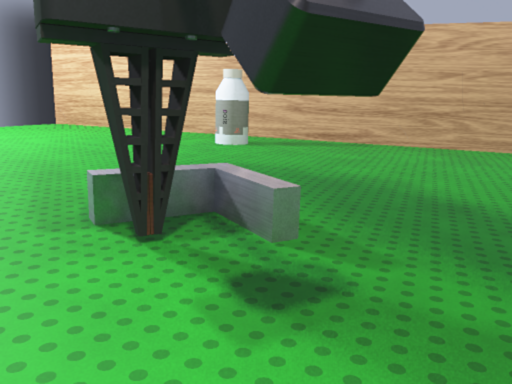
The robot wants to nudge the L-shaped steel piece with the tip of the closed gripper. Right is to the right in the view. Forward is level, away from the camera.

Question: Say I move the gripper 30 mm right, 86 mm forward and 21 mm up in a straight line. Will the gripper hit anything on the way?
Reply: Yes
